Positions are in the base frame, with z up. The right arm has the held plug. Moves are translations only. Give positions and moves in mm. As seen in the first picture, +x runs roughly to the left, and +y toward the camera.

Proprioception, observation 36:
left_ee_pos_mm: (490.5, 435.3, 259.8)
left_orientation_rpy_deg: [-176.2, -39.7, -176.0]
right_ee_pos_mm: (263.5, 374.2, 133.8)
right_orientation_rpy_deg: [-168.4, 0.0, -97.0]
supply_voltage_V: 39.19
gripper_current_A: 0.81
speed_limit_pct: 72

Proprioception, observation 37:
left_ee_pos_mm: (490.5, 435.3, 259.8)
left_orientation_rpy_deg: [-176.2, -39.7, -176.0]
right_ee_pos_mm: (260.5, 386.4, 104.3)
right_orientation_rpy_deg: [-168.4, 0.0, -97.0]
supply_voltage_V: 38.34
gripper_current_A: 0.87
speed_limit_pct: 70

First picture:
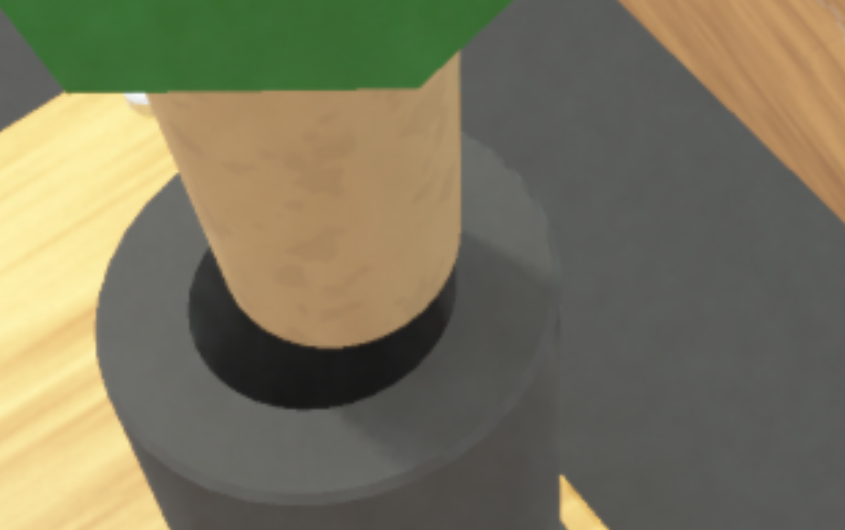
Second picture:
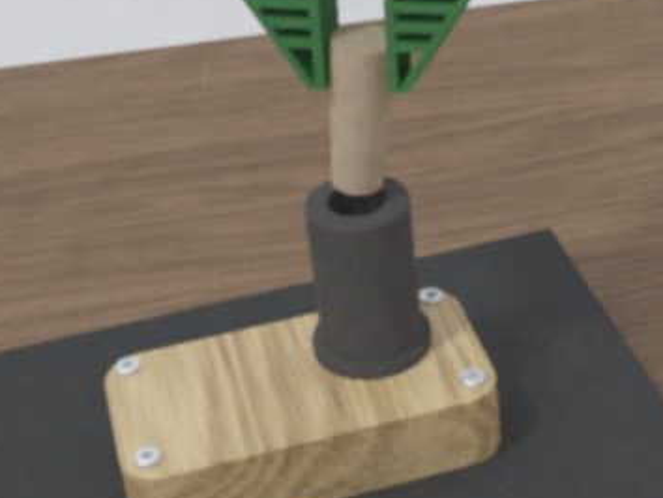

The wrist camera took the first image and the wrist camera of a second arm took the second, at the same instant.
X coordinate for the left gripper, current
490.5
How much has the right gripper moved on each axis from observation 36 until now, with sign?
(-3.0, 12.2, -29.5)
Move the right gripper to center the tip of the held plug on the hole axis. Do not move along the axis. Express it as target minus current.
(1.3, -0.3, 0.0)
